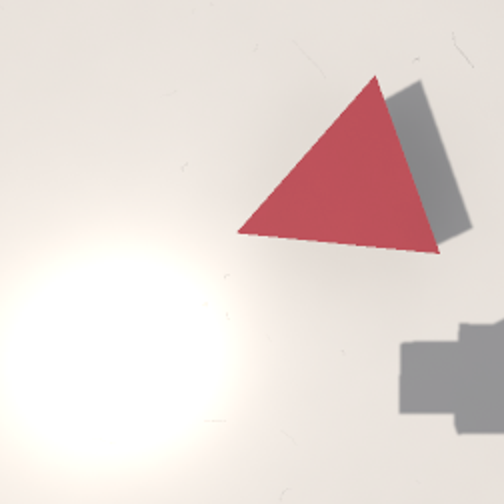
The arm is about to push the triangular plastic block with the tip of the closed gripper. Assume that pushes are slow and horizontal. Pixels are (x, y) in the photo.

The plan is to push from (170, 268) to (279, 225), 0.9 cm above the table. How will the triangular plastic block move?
It slides along with almost no turn.
